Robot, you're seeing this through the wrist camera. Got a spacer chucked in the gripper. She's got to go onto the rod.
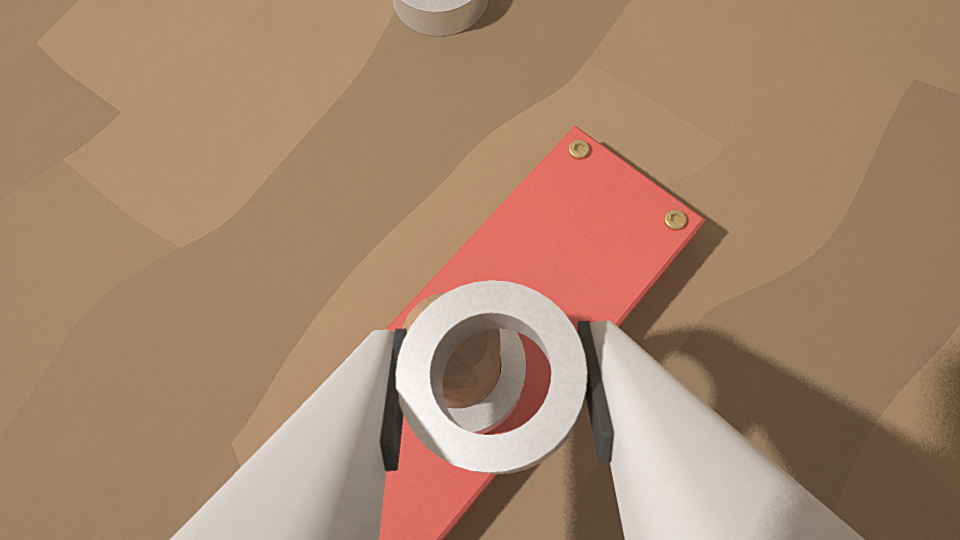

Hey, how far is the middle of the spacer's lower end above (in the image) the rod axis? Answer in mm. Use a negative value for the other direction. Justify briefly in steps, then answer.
Lower end at [497, 383], rod at [449, 336]
Gap along the axis ≈ 4.6 mm
Pushed straight on, it lands at [497, 387]
Its miss has a component of 50.9 px down in the image
Scale that way ≈ 5.79 px/mm
Offset = 50.9 / 5.79 = 8.8 mm
So: -8.8
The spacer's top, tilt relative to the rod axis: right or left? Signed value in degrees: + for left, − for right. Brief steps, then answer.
Lower end at [497, 383]
10 mm back along its center line: [490, 372]
If it were straight, that would be at [497, 372]
The difference has a component of 7.1 px left
At about 6.73 px/mm, that's 7.1 / 6.73 = 1.1 mm
Its top leans asin(1.1 / 10) = 6° that way, so its lower end points right
So: 6
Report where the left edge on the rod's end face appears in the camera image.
[410, 337]
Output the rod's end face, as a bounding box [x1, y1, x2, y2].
[410, 299, 488, 376]
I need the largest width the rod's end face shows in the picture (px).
79 px
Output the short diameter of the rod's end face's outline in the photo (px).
76 px
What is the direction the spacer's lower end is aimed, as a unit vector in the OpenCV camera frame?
[0.13, 0.31, 0.94]
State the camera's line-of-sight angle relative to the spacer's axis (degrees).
11°
